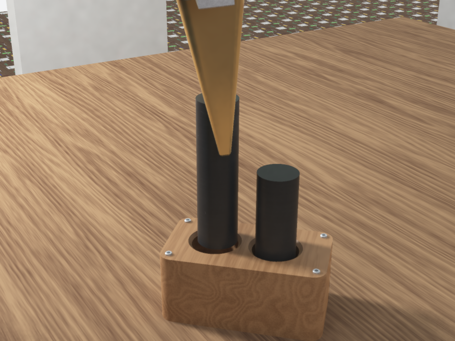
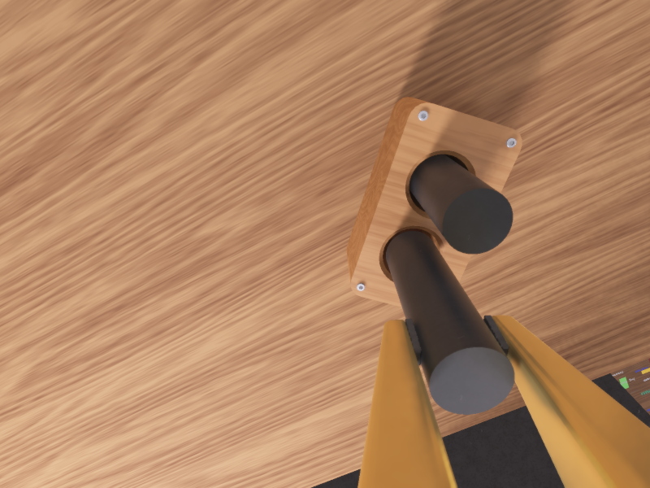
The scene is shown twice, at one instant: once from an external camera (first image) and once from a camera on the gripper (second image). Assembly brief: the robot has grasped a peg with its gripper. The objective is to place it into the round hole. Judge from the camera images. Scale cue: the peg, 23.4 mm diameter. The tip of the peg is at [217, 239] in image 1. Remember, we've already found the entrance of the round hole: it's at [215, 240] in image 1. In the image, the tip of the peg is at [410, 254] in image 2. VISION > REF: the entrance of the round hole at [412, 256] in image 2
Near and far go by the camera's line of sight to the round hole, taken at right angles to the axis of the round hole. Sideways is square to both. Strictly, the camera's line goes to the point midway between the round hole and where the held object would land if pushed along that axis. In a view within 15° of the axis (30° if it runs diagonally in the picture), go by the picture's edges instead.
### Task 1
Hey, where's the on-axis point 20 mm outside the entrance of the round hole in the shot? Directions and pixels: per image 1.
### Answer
[214, 209]
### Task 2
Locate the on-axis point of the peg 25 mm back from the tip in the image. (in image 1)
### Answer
[217, 200]
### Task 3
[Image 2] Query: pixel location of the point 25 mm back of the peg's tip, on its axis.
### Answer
[422, 278]
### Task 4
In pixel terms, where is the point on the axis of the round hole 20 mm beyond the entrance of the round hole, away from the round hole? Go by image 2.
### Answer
[421, 276]
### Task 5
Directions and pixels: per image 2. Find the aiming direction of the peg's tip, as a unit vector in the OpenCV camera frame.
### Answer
[0.00, -0.38, 0.92]
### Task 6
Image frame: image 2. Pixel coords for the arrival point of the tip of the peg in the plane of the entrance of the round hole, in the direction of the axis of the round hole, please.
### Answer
[410, 254]
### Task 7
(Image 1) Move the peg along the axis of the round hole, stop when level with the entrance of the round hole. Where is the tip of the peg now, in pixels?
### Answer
[217, 239]
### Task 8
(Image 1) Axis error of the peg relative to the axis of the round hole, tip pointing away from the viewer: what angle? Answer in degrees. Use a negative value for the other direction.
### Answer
0.1
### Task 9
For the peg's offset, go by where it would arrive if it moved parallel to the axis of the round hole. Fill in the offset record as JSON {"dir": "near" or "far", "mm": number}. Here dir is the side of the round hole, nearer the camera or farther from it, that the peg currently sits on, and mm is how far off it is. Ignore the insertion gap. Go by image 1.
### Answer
{"dir": "far", "mm": 1}
